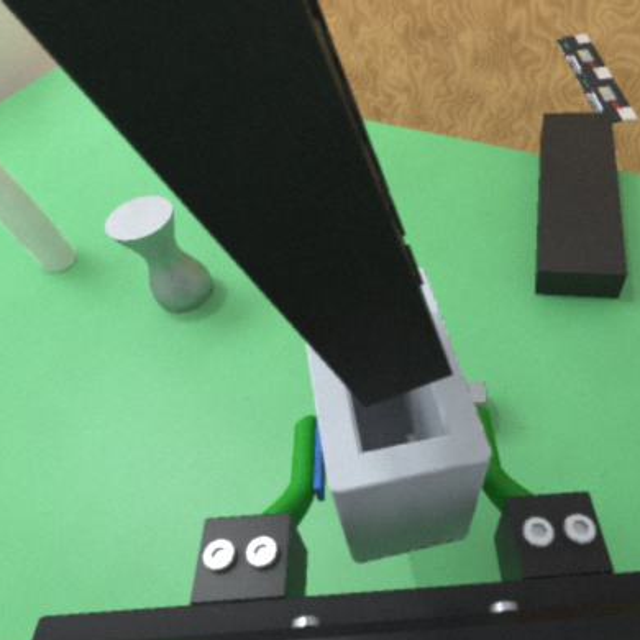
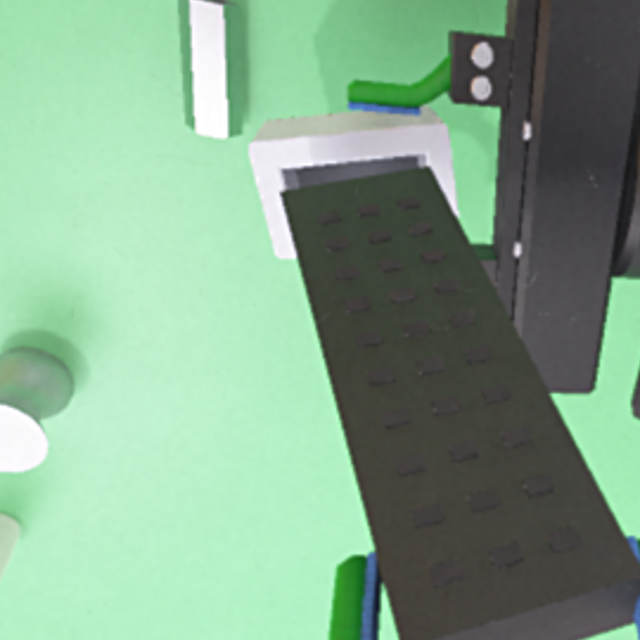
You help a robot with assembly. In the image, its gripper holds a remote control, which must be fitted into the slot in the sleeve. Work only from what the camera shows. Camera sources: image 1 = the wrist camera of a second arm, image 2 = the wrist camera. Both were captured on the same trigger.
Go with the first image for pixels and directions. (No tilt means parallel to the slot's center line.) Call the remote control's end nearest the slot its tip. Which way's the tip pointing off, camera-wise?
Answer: Away from the camera.

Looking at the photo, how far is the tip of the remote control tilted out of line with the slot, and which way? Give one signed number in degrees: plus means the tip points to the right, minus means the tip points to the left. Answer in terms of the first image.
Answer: 15.3°

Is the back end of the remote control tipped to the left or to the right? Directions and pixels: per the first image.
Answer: left
